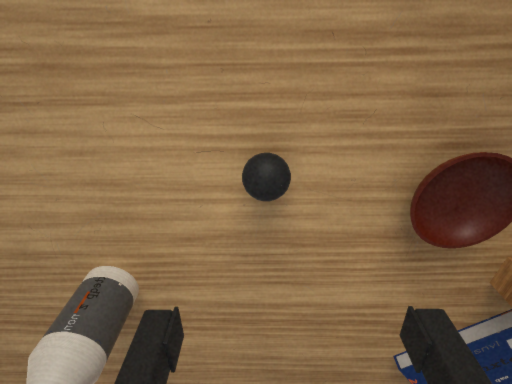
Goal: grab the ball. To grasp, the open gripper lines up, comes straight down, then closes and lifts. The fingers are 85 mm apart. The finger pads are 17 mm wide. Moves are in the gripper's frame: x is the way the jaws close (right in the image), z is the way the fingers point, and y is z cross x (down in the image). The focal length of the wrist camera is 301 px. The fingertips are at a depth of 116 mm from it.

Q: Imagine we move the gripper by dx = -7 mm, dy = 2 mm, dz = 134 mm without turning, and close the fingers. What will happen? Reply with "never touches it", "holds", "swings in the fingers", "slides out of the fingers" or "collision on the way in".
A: holds
